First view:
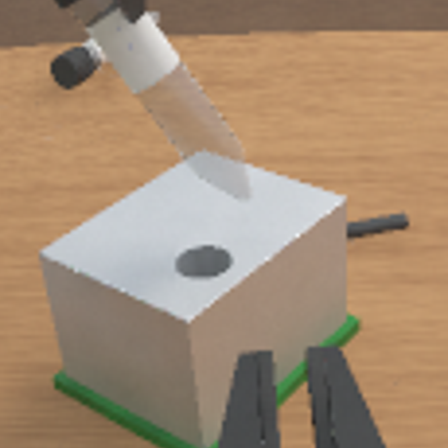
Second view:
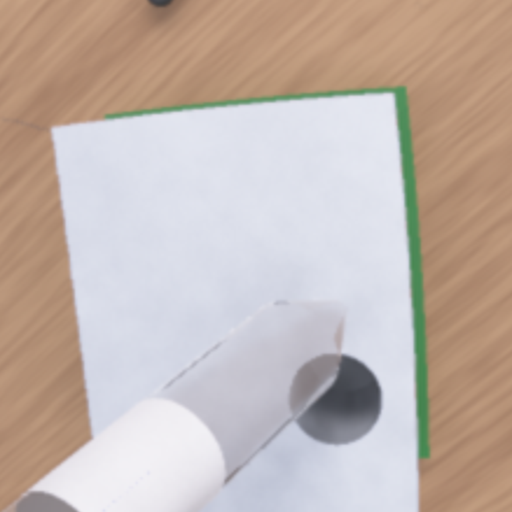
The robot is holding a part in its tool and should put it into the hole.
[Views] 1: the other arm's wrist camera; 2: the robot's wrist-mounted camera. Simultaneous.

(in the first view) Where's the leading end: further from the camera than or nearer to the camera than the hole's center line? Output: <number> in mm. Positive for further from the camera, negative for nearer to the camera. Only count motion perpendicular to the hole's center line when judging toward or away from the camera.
11.8
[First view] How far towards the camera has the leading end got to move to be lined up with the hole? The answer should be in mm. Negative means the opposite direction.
11.8
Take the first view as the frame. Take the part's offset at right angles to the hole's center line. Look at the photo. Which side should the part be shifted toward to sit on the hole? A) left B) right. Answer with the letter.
A
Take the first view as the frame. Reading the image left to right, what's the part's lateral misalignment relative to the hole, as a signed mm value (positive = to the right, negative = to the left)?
+13.3 mm
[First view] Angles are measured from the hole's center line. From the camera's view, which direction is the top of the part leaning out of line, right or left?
Left
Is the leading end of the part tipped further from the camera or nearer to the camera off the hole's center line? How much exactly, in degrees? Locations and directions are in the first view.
7° nearer
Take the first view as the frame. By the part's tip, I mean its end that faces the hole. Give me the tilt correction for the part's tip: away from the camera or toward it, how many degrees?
Away from the camera, 7°
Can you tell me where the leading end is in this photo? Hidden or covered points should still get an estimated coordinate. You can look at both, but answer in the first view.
(246, 197)
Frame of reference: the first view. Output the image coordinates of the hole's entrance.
(203, 262)
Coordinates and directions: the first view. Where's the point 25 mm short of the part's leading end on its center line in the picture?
(195, 128)
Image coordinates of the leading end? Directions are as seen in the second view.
(337, 310)
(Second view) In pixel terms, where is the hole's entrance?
(335, 399)
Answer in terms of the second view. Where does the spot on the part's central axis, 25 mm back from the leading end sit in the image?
(252, 384)
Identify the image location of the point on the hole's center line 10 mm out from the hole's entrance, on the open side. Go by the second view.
(332, 415)
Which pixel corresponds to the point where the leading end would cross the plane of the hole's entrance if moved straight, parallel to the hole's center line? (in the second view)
(340, 297)
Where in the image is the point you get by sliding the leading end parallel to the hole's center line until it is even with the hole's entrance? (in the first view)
(248, 235)
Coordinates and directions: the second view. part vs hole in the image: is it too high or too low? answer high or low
high
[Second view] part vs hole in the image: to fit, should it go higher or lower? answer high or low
low
